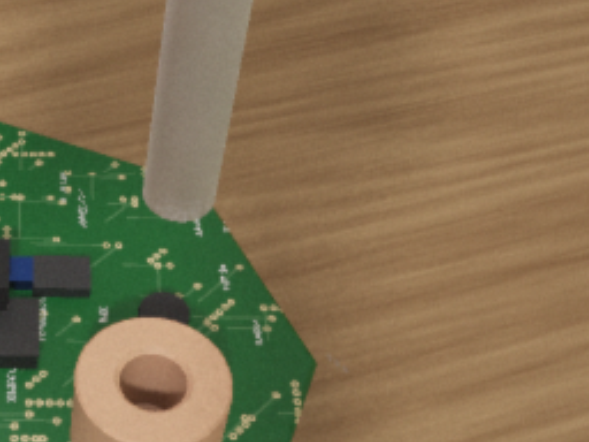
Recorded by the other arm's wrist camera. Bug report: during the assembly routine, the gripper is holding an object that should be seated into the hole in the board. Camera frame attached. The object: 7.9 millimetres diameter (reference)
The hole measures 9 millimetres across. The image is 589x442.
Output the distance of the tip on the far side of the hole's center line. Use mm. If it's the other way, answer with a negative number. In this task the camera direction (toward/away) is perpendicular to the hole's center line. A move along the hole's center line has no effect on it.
-0.2
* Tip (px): (178, 194)
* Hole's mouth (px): (153, 379)
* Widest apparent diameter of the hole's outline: 69 px
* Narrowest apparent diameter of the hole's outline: 57 px
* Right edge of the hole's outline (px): (188, 384)
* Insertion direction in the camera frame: [-0.03, 0.67, 0.74]
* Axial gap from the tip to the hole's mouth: 35.5 mm
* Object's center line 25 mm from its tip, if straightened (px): (207, 14)
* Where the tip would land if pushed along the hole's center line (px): (149, 379)
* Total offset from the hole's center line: 0.5 mm
